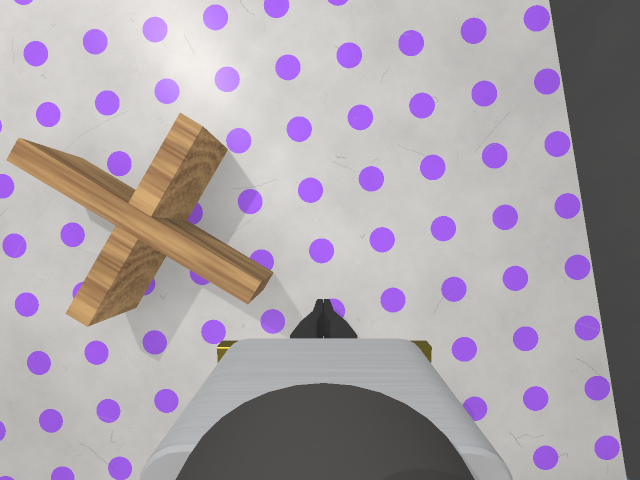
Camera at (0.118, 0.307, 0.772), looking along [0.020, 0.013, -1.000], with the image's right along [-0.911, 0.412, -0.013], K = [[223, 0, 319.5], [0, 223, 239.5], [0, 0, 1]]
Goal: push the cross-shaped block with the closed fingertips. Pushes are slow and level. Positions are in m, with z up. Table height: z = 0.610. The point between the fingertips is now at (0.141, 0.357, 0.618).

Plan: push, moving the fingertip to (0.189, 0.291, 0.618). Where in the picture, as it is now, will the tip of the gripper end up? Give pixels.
(222, 256)

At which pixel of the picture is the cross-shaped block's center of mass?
(155, 222)

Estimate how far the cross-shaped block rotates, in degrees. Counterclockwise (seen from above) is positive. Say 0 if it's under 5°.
0

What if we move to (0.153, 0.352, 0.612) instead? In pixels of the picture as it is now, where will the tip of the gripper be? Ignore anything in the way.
(305, 312)
